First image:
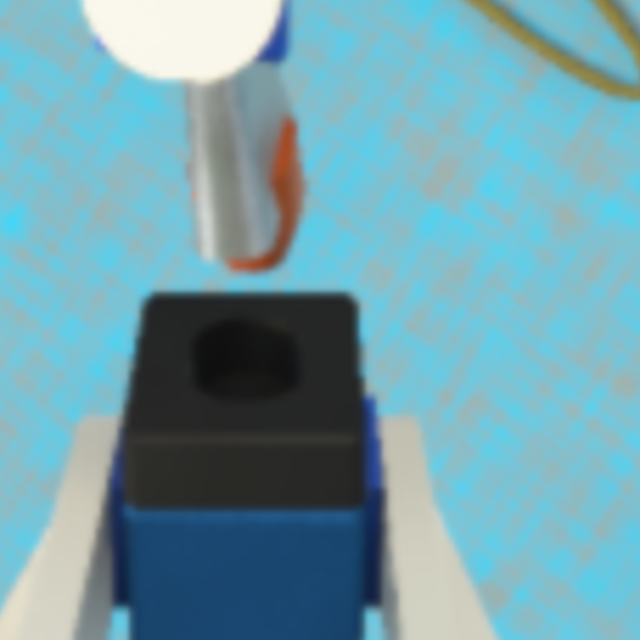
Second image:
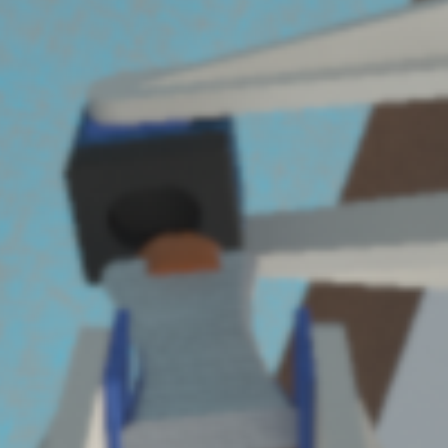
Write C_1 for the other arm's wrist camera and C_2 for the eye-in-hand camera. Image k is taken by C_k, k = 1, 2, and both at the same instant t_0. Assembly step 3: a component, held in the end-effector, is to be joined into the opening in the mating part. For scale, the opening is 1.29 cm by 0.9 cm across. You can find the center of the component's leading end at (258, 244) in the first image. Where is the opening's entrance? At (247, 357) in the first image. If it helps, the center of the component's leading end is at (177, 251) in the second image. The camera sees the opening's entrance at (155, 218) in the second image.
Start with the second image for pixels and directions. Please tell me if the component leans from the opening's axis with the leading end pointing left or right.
Left
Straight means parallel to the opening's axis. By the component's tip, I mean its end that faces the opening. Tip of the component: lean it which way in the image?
Right
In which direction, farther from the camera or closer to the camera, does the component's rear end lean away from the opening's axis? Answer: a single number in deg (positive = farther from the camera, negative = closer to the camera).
5
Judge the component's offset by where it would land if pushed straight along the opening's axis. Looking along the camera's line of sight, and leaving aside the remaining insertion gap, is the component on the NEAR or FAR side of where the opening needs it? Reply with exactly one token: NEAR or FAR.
NEAR
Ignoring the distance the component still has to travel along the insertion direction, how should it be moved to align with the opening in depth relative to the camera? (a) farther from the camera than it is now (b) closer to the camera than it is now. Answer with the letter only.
a
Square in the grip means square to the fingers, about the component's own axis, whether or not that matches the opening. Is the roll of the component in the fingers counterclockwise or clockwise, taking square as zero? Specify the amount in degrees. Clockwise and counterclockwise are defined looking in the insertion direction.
1 degree clockwise
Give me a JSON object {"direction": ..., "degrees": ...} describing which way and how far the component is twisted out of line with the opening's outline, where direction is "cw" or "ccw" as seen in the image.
{"direction": "cw", "degrees": 7}
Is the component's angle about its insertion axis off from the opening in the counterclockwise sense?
No.
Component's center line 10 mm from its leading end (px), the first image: (239, 128)
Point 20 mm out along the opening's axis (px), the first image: (244, 123)
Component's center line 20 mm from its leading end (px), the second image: (197, 354)
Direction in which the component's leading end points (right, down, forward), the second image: [-0.14, -0.42, 0.90]
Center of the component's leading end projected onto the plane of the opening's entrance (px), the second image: (180, 208)
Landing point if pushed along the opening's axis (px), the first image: (260, 382)
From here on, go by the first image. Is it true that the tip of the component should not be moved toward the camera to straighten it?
No
